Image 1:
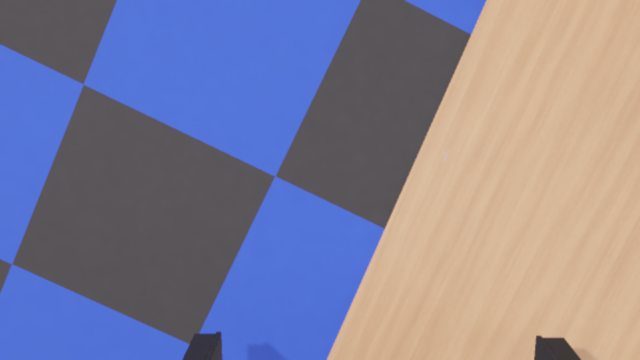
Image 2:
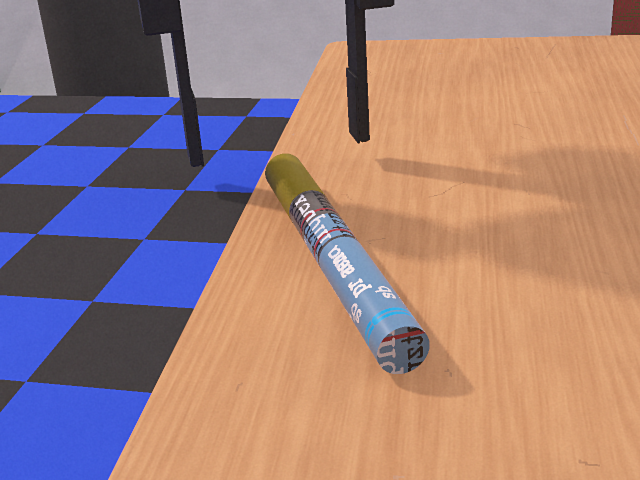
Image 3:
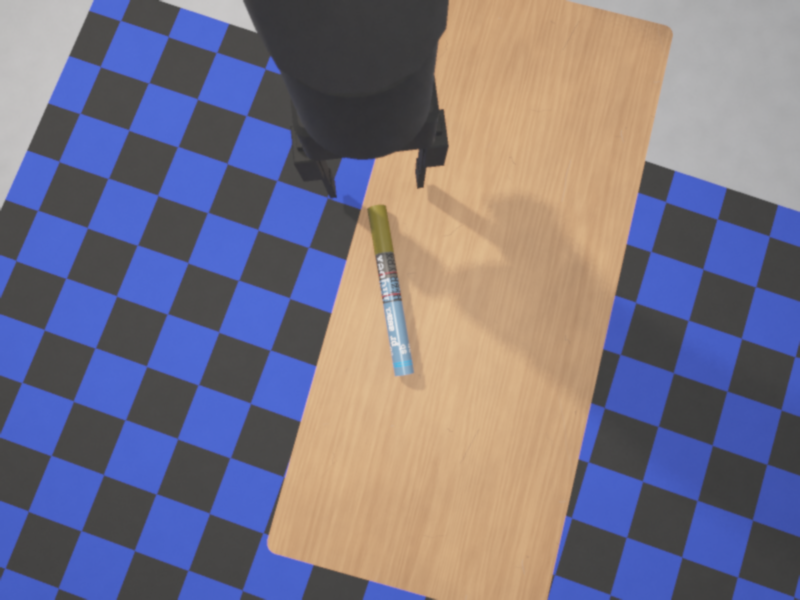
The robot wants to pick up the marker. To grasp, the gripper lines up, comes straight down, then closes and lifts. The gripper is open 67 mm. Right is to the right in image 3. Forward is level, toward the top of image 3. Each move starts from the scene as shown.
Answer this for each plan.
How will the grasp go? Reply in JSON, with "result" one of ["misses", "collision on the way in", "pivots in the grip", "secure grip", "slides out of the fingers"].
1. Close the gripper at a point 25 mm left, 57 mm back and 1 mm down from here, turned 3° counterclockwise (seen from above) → {"result": "collision on the way in"}
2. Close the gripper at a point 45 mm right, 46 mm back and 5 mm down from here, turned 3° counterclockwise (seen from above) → {"result": "collision on the way in"}
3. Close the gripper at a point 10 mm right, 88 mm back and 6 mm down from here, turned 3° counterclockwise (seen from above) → {"result": "secure grip"}
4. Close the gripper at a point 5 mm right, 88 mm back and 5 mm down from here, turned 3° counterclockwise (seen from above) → {"result": "secure grip"}
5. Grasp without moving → {"result": "misses"}
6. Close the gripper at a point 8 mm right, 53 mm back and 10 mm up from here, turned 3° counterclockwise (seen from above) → {"result": "misses"}
